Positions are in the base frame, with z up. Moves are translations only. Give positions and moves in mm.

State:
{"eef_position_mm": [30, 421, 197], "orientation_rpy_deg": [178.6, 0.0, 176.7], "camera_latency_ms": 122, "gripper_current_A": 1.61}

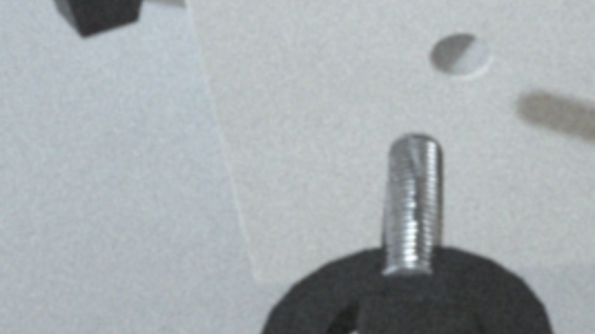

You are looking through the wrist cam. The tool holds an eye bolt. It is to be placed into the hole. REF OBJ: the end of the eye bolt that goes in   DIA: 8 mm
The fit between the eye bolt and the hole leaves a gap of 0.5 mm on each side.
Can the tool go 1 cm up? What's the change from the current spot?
[0, 0, 10]

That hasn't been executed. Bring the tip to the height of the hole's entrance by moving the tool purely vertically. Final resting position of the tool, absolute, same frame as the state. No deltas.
[30, 421, 177]
